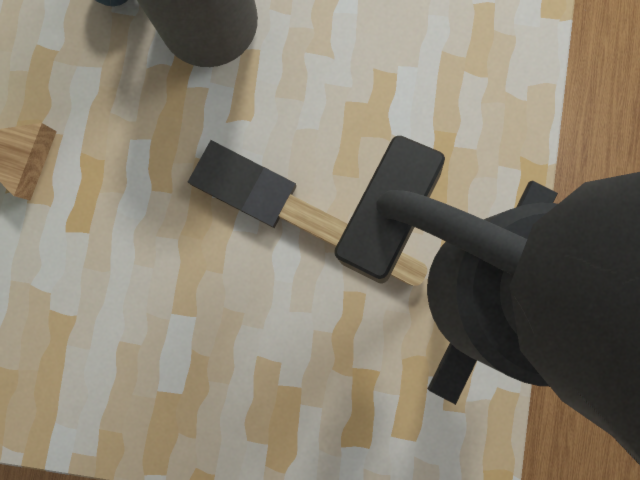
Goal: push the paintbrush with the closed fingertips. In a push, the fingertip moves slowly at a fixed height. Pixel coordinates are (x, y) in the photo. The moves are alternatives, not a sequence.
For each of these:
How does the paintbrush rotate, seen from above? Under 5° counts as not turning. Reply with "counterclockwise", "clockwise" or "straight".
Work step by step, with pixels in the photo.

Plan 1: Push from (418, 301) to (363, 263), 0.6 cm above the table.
Center of mass: (293, 210)
Looking along the push, its line passes 0.3 cm left of the center of mass.
That leaves almost no lever to turn it.
Answer: straight

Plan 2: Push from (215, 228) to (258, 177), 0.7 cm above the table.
Center of mass: (293, 210)
Looking along the push, its line passes 3.6 cm left of the center of mass.
Pushing on the left turns it clockwise.
Answer: clockwise
